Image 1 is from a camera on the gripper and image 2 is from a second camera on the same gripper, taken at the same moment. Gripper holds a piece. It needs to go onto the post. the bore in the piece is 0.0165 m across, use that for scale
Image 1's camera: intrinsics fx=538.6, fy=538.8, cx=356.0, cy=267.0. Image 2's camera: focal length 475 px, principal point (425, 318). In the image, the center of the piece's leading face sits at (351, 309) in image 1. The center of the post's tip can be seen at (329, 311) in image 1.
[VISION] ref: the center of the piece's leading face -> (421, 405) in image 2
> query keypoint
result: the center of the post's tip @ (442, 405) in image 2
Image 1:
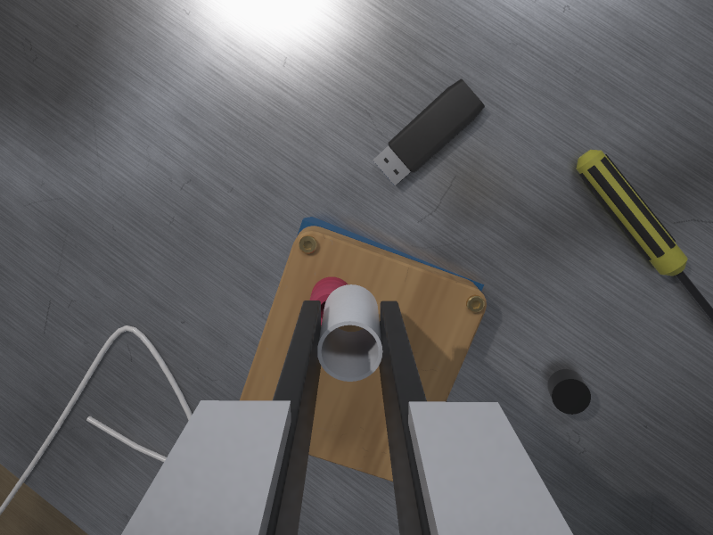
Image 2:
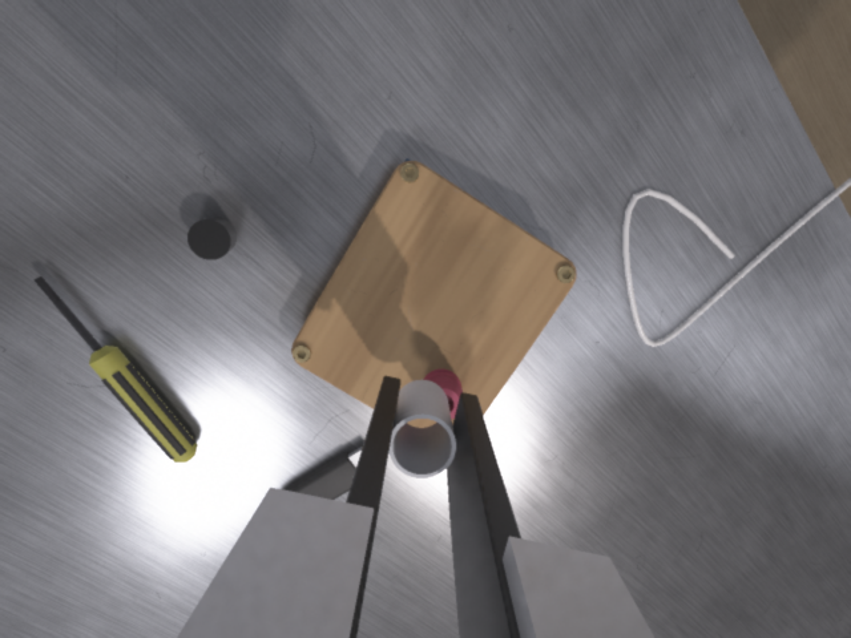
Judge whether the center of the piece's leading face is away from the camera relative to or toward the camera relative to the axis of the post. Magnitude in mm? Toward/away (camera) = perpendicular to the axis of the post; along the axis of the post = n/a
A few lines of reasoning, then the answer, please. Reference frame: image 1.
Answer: Image 1: leading end at (351, 309), post at (329, 311)
Image 2: leading end at (421, 405), post at (442, 405)
Let g be the gap along the axis, d the offset away from image 1's camera, and s the offset to the right in image 1
s ≈ 7.5 mm
In image 1 it looks -1.4 mm out along the axis: 0.3 g + 0.95 d - 0.06 s = -1.4
In image 2 it looks -0.5 mm out along the axis: 0.35 g - 0.87 d - 0.34 s = -0.5
Solving: g = 1.9 mm, d = -1.6 mm
So: Toward, 1.6 mm

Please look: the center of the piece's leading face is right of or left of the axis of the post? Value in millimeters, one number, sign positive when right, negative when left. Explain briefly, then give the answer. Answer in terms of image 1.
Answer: Leading end at (351, 309), post at (329, 311)
Gap along the axis ≈ 2.0 mm
Pushed straight on, it lands at (351, 308)
Its miss has a component of 21.0 px right
Scale that way ≈ 2.81 px/mm
Offset = 21.0 / 2.81 = 7.5 mm
So: 7.5

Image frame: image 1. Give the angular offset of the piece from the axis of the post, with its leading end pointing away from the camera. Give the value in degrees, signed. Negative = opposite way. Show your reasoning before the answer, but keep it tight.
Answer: Leading end at (351, 309)
30 mm back along its center line: (350, 343)
If it were straight, that would be at (351, 340)
The difference has a component of 4.0 px away from the camera
At about 3.17 px/mm, that's 4.0 / 3.17 = 1.3 mm
Its rear end leans asin(1.3 / 30) = 2° that way, so its leading end points toward the camera
So: -2
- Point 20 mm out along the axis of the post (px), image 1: (327, 329)
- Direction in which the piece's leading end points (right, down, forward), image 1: [0.00, -0.26, 0.97]
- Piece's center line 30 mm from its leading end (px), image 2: (422, 438)
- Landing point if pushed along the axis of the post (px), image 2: (421, 403)

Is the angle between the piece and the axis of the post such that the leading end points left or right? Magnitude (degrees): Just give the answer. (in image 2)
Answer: Left, 1°
